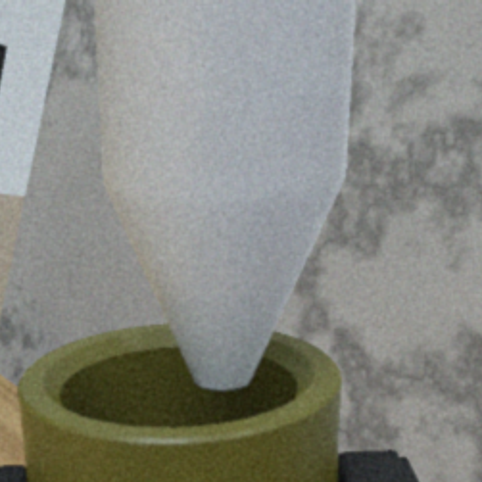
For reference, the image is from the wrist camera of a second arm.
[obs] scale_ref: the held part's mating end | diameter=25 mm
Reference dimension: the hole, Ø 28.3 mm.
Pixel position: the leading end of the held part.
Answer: (222, 379)

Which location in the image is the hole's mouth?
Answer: (177, 372)

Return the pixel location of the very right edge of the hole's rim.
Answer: (297, 368)

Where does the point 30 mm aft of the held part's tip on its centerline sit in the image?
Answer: (223, 100)

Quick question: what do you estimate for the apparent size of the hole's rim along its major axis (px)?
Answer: 239 px

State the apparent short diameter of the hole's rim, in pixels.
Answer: 86 px

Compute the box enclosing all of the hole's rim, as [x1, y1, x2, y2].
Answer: [58, 333, 297, 420]

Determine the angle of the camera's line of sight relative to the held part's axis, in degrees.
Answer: 70 deg

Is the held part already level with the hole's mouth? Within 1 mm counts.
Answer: yes

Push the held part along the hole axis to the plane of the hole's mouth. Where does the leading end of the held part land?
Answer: (222, 381)

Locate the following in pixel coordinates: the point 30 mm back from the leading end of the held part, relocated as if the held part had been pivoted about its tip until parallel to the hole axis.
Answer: (219, 101)

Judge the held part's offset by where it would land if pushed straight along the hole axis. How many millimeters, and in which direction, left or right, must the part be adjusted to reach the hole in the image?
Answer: 5 mm, left

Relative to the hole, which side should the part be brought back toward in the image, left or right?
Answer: Left

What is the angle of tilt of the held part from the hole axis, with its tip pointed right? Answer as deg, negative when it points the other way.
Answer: -1

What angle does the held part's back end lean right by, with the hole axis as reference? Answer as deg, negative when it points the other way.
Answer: 1

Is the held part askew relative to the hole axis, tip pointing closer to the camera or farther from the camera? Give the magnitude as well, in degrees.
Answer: closer, 1 deg

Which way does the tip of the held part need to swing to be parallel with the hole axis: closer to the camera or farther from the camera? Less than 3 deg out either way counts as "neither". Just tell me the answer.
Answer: neither

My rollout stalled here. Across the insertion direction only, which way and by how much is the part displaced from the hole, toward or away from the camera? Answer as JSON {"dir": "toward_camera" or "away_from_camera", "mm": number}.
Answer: {"dir": "toward_camera", "mm": 3}

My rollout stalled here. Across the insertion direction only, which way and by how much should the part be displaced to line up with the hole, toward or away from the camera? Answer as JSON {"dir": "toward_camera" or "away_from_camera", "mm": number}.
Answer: {"dir": "away_from_camera", "mm": 3}
